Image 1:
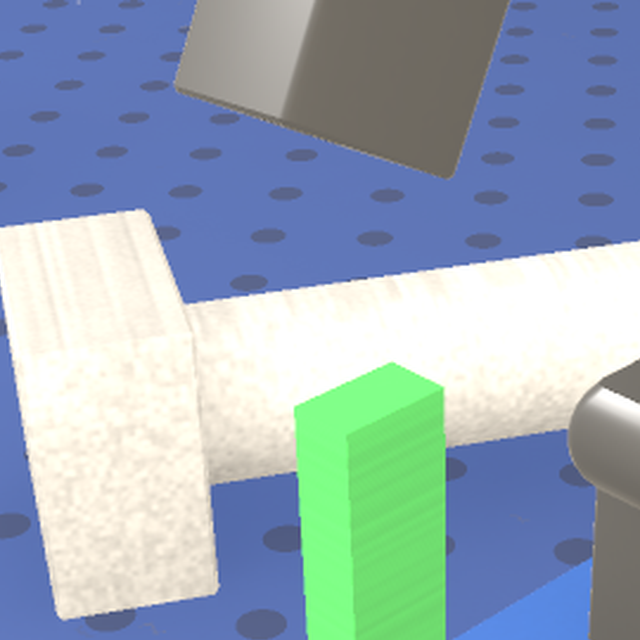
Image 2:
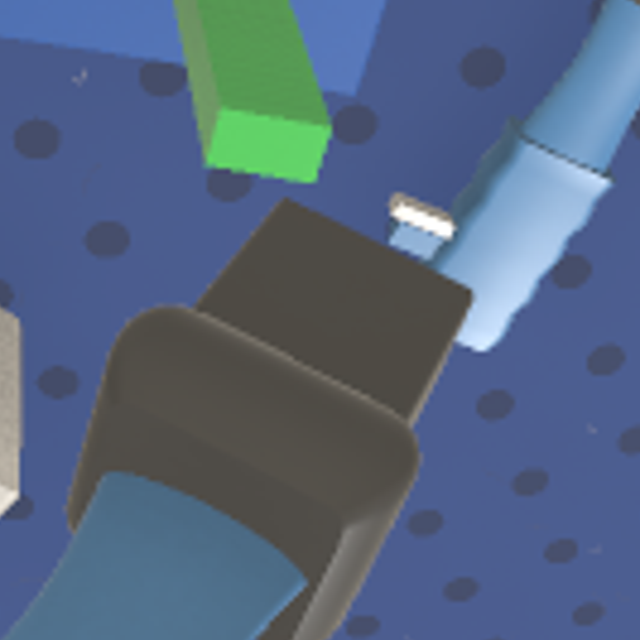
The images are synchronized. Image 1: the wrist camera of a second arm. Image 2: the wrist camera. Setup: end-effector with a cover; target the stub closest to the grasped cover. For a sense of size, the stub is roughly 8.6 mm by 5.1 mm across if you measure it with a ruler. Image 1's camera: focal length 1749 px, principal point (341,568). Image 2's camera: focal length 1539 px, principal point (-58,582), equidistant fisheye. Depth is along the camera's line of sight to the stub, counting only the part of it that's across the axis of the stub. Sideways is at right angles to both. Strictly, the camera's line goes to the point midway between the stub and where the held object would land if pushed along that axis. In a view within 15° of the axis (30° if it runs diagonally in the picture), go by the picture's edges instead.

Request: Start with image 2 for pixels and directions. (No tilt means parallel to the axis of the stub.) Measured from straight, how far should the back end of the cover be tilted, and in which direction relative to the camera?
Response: 12°, away from the camera
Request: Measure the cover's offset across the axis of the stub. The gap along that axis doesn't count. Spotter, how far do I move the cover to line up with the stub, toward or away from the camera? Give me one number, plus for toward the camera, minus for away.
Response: +1.7 mm
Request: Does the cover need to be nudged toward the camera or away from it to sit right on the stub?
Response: Toward it
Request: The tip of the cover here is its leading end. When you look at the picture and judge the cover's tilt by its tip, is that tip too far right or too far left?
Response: The tip is too far right.
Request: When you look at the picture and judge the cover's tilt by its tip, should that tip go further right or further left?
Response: The tip should go further left.
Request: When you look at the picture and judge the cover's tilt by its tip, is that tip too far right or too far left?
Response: The tip is too far right.
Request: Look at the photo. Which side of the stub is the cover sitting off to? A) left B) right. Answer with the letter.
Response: B
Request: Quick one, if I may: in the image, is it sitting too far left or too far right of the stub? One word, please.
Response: right
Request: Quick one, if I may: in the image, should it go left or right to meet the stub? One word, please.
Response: left
